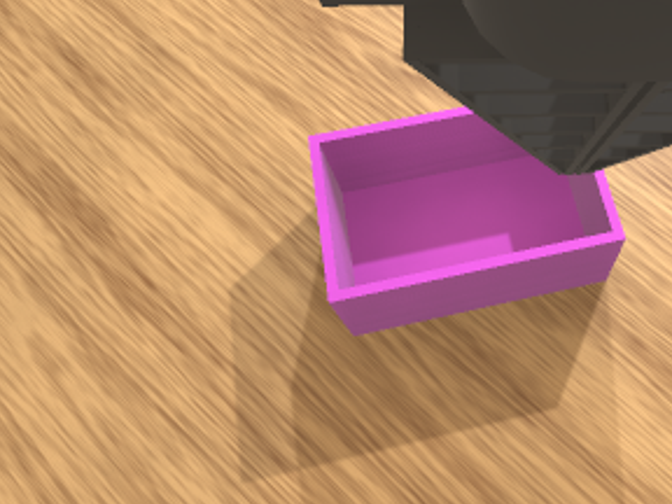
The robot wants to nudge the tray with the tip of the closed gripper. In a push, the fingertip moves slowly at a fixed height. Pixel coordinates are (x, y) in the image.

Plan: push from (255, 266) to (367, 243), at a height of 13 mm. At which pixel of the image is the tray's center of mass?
(464, 216)

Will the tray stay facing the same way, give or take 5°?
Yes.
